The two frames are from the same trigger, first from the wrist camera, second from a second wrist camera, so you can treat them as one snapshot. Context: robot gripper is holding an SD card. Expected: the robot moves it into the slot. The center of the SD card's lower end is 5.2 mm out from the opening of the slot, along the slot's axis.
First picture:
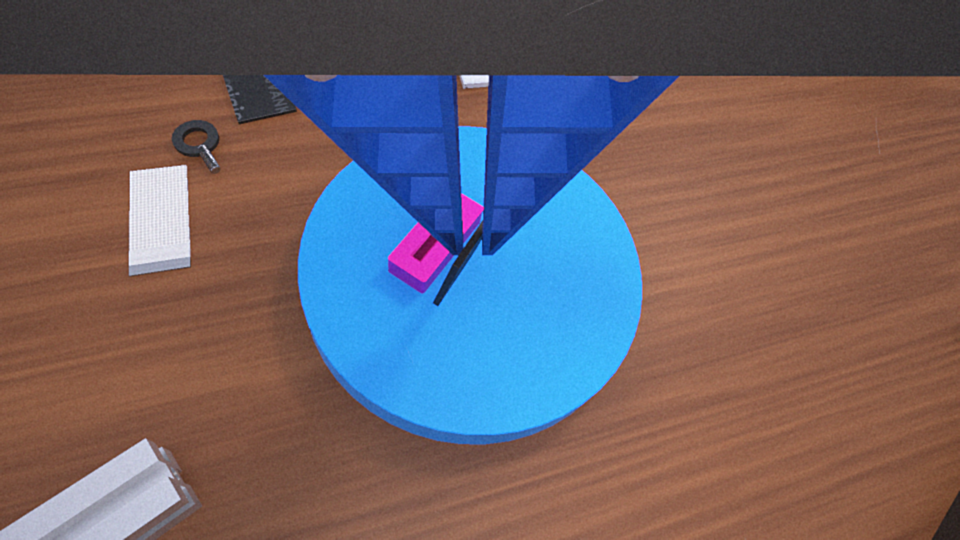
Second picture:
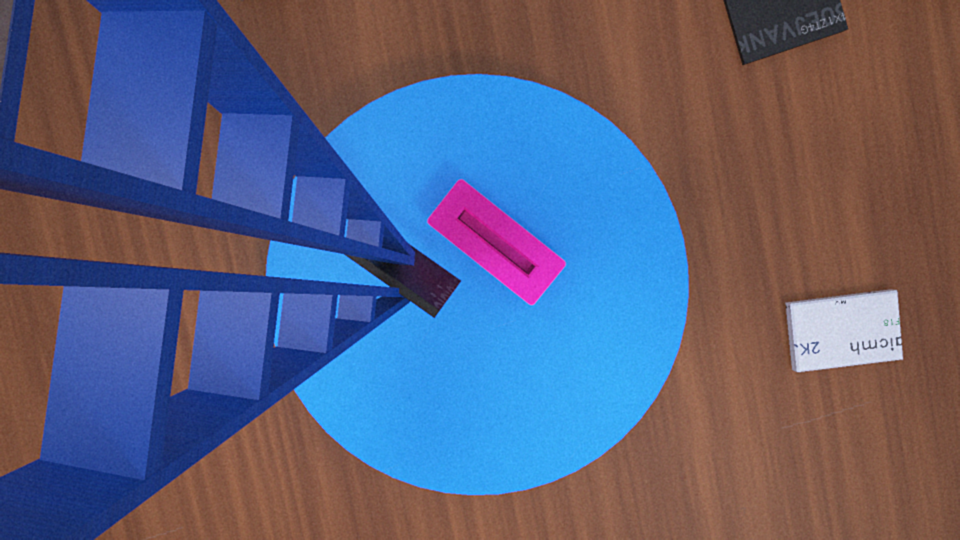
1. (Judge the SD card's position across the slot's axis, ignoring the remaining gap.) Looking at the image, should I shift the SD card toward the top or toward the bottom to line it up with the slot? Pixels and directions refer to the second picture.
Shift it toward the top of the image.
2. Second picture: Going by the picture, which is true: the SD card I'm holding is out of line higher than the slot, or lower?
lower
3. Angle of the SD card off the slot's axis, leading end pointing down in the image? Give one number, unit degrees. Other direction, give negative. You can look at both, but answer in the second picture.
-6
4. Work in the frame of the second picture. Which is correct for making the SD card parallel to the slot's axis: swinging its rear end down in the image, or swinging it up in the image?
Up
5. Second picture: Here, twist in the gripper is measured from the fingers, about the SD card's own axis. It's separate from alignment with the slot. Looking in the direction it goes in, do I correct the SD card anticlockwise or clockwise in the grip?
anticlockwise
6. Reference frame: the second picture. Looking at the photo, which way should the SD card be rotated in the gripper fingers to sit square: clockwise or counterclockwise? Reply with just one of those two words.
counterclockwise
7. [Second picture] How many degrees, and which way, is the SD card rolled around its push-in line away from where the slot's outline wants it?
3° counterclockwise.
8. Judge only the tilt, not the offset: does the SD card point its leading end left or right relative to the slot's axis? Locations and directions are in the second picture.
Right
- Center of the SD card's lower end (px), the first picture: (454, 275)
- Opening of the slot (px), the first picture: (437, 232)
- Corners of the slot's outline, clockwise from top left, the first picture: (454, 205), (461, 210), (420, 260), (412, 255)
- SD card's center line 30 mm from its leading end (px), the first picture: (476, 236)
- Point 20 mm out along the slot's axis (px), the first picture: (442, 199)
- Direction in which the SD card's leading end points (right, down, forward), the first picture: [-0.24, 0.39, 0.89]
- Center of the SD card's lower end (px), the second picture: (422, 257)
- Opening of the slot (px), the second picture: (496, 242)
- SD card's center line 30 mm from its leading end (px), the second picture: (392, 279)
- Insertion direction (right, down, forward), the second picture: [0.02, -0.07, 1.00]
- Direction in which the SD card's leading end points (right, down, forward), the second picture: [0.11, -0.16, 0.98]
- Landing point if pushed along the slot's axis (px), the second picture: (424, 256)
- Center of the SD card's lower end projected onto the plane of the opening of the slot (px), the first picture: (453, 283)
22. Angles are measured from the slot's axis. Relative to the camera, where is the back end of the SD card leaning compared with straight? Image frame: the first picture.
Toward the camera
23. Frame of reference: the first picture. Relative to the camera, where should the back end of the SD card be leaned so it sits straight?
Away from the camera
